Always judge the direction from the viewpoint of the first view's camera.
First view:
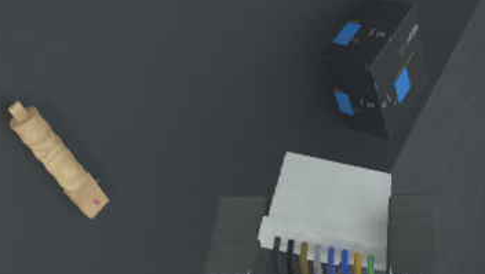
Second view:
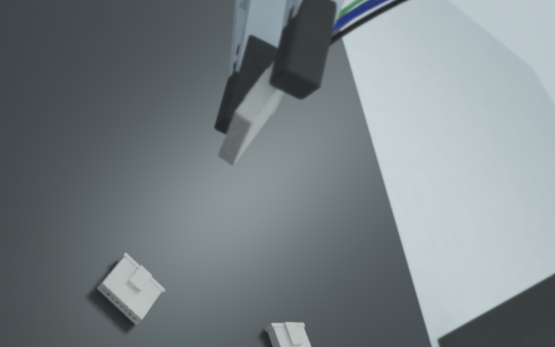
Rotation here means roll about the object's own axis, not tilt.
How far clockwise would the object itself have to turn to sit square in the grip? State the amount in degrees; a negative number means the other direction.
-16

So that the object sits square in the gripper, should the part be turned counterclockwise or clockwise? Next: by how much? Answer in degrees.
Counterclockwise, 16°
